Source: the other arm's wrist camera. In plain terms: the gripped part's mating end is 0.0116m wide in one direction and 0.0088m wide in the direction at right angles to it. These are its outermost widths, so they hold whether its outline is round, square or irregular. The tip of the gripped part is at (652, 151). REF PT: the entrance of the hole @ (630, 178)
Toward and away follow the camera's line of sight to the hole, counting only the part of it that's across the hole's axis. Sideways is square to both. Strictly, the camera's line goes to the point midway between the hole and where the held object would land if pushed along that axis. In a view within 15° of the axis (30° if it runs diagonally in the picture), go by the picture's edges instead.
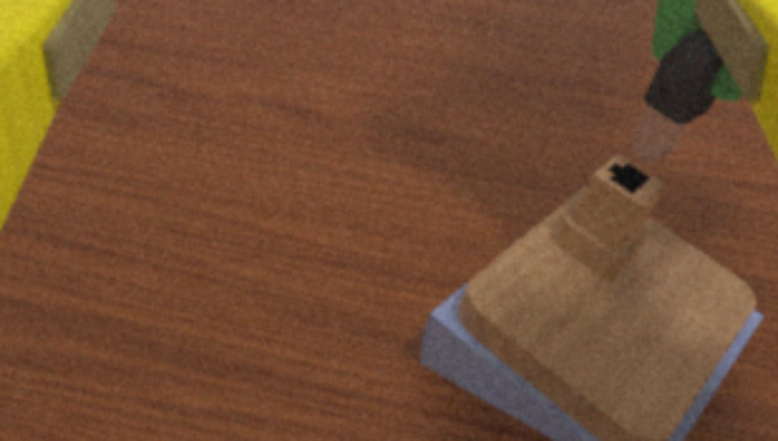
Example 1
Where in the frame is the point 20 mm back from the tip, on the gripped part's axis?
(683, 89)
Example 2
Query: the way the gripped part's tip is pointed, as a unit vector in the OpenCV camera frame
[-0.28, 0.86, 0.42]
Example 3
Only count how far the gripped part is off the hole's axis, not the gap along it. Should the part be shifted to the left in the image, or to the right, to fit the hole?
It should be shifted to the left.
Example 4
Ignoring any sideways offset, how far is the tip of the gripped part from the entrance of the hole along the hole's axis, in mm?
3.7 mm
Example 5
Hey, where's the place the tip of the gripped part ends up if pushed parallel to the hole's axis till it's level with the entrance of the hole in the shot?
(647, 162)
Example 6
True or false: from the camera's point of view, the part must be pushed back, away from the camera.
False
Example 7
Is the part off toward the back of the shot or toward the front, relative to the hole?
Toward the back
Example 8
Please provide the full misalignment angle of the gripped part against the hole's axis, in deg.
0
